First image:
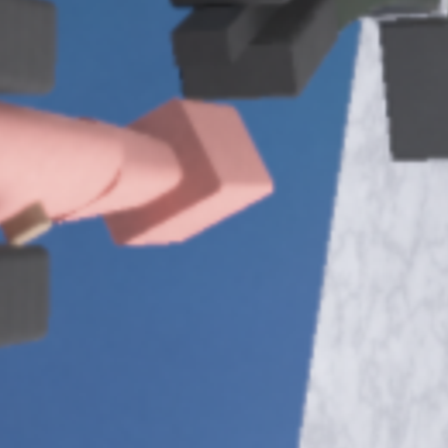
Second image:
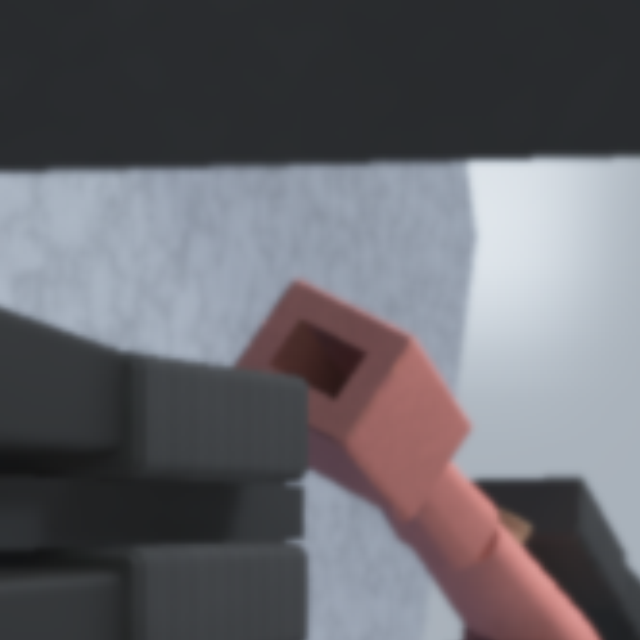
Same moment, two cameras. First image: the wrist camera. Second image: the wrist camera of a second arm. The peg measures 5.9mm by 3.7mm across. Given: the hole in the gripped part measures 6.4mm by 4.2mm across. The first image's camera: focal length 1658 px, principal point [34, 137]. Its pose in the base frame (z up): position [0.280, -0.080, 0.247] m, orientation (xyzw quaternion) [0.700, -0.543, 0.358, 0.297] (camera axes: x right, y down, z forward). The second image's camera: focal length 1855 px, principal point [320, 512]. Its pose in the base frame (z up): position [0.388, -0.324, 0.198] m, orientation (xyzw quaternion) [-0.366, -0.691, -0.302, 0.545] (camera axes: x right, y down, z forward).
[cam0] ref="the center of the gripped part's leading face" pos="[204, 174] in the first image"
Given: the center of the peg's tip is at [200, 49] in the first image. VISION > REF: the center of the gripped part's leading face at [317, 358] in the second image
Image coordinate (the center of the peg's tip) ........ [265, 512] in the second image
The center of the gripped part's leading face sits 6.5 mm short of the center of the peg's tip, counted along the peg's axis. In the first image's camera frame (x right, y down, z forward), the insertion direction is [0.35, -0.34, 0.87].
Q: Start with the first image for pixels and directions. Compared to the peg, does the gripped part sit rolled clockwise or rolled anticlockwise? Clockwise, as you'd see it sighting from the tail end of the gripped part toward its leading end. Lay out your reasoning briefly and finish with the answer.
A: Across its leading end, its midline runs from [183, 132] to [226, 216]
Matched to the peg, that would run from [204, 126] to [205, 222]
So it's rolled about 27° anticlockwise
=> Anticlockwise
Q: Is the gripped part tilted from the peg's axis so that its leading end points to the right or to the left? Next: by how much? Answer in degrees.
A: Right, 7 deg
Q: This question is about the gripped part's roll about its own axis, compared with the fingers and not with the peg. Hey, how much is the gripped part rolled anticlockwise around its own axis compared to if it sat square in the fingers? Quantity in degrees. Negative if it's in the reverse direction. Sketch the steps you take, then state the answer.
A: Across its leading end, its midline runs from [183, 132] to [226, 216]
Square in the fingers, that would run from [206, 126] to [203, 222]
So it's rolled about 29° anticlockwise
=> 29
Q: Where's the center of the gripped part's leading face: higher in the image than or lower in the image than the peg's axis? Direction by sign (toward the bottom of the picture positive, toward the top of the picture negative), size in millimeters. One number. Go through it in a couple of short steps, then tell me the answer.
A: Leading end at [204, 174], peg at [200, 49]
Gap along the axis ≈ 6.5 mm
Pushed straight on, it lands at [221, 151]
Its miss has a component of 99.1 px toward the bottom of the picture
Scale that way ≈ 9.29 px/mm
Offset = 99.1 / 9.29 = 10.7 mm
=> 10.7
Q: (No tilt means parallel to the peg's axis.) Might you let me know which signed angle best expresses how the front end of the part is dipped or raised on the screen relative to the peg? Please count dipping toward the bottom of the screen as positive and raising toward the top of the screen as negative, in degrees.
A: +21°
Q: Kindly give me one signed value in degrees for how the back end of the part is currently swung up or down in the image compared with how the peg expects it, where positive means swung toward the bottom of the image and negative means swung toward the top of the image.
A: -21°
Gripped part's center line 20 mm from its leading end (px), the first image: [125, 172]
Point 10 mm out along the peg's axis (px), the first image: [172, 79]
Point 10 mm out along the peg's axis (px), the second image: [327, 512]
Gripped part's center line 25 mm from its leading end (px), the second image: [420, 491]
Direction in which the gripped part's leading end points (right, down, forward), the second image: [-0.34, -0.37, -0.86]
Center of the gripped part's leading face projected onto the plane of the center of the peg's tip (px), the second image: [276, 351]
